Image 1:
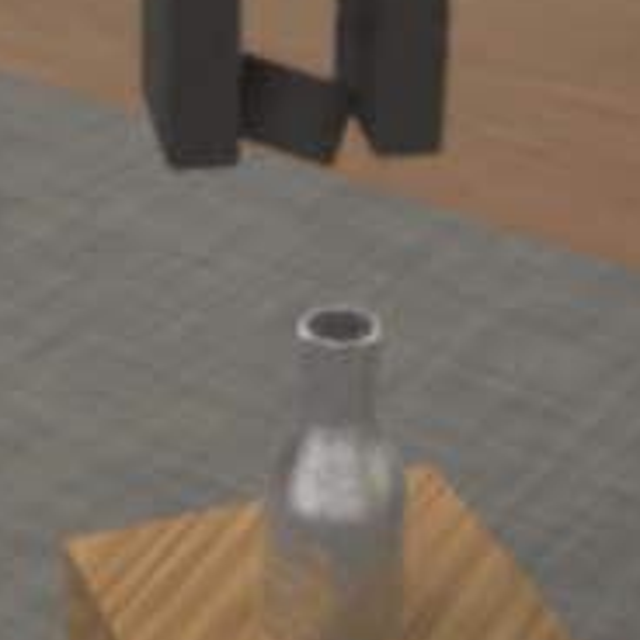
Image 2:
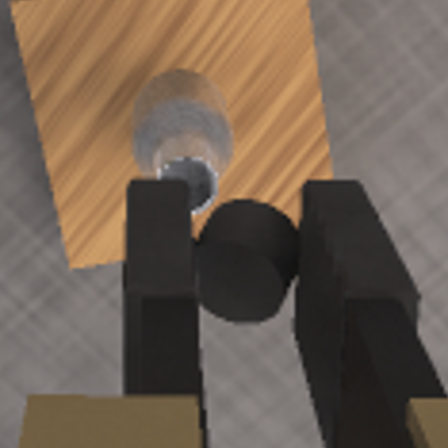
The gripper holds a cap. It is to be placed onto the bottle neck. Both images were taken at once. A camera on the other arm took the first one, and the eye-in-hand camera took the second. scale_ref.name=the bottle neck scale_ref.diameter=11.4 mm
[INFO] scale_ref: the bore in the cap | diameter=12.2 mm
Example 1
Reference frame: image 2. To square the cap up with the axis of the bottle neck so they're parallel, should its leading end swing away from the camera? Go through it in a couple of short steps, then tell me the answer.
Leading end at (254,239)
10 mm back along its center line: (235,279)
If it were straight, that would be at (260,263)
The difference has a component of 14.1 px away from the camera
At about 6.08 px/mm, that's 14.1 / 6.08 = 2.3 mm
Its tail end leans asin(2.3 / 10) = 13° that way, so its leading end points towards the camera
Answer: yes

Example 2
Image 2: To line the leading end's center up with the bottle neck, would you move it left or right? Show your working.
Leading end at (254,239), bottle neck at (187,186)
Gap along the axis ≈ 27.7 mm
Pushed straight on, it lands at (241,184)
Its miss has a component of 54.2 px right
Scale that way ≈ 5.56 px/mm
Offset = 54.2 / 5.56 = 9.7 mm
Answer: left

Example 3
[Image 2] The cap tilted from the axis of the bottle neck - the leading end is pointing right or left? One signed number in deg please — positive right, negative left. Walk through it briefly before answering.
Leading end at (254,239)
10 mm back along its center line: (235,279)
If it were straight, that would be at (260,263)
The difference has a component of 27.4 px left
At about 6.62 px/mm, that's 27.4 / 6.62 = 4.1 mm
Its tail end leans asin(4.1 / 10) = 24° that way, so its leading end points right
Answer: 24
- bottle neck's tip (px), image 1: (340,325)
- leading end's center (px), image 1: (274,149)
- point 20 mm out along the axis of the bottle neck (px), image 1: (344,194)
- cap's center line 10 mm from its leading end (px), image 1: (298,77)
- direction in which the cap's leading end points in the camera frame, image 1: [-0.32, 0.95, -0.04]
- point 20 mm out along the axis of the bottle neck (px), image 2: (191,225)
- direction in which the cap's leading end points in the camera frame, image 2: [0.36, -0.59, 0.72]
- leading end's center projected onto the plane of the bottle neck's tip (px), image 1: (271,332)
